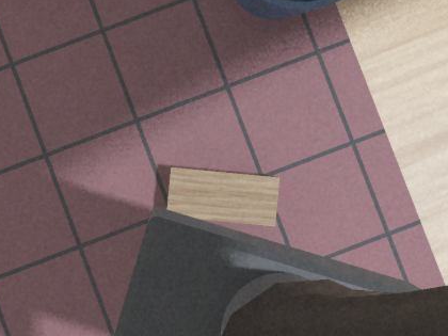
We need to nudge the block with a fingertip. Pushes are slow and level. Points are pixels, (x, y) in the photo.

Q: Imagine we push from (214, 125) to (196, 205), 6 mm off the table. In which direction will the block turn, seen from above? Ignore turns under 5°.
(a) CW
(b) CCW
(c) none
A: b
